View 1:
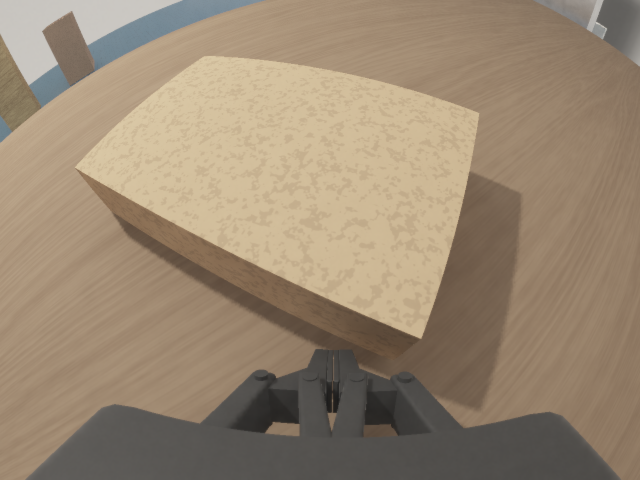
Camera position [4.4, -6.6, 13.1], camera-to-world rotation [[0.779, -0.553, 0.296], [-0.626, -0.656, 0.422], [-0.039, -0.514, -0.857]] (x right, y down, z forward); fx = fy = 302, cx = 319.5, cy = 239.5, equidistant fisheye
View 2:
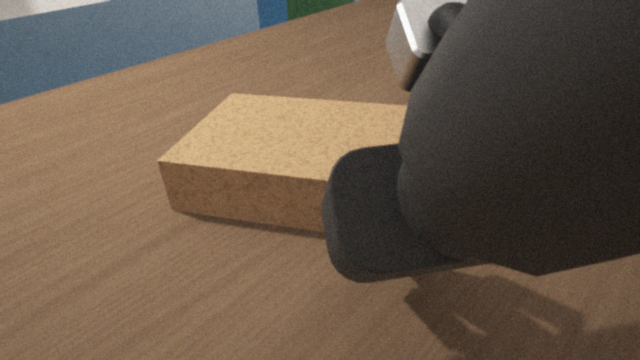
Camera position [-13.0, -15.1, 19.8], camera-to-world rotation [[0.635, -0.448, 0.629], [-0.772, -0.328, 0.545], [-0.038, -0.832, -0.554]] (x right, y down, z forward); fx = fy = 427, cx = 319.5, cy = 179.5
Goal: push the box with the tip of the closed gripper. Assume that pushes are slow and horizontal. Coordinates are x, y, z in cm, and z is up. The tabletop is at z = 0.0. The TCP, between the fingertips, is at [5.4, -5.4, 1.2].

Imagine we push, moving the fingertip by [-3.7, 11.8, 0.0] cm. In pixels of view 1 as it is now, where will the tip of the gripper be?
[143, 224]

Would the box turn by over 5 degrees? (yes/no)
no

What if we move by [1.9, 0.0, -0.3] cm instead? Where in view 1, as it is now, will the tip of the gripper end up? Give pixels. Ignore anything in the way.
[369, 336]
